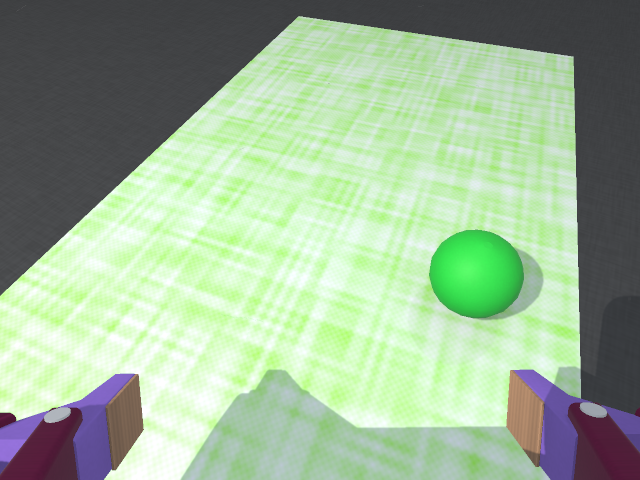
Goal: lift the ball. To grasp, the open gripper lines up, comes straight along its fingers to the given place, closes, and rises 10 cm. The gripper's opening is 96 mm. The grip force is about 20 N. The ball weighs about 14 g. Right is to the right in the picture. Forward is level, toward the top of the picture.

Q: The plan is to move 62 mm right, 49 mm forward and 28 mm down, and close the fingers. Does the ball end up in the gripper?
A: Yes

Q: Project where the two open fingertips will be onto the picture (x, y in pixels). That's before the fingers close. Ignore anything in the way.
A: (360, 297) and (605, 294)

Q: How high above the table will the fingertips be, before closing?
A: 14 mm

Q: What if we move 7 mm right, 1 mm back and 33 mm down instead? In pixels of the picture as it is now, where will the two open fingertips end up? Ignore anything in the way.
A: (198, 440) and (496, 437)

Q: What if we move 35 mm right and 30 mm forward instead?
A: (282, 303) and (593, 300)
